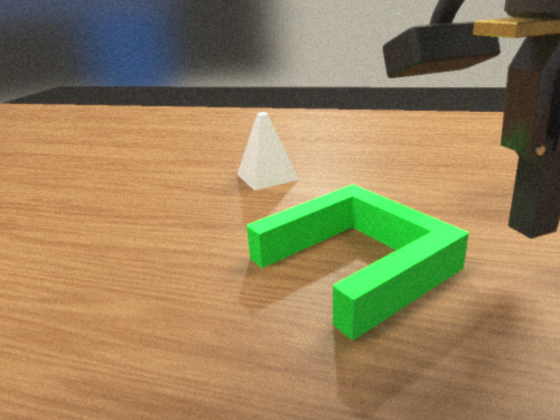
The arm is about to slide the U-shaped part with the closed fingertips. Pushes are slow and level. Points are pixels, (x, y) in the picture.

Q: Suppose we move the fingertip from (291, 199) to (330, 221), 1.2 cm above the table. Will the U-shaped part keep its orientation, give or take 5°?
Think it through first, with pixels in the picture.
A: In the picture, it goes mostly right.
The center of mass is at (364, 240).
The push's line passes through the center of mass.
Pushing right, through the center of mass, slides it with almost no turn.
Answer: Yes.
